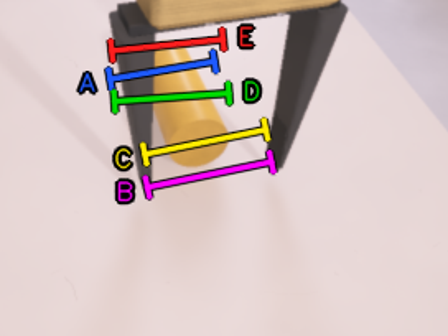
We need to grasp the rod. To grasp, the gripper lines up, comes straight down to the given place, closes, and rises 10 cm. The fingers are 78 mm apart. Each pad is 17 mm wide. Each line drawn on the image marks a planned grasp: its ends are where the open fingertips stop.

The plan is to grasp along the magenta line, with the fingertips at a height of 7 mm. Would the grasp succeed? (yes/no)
no
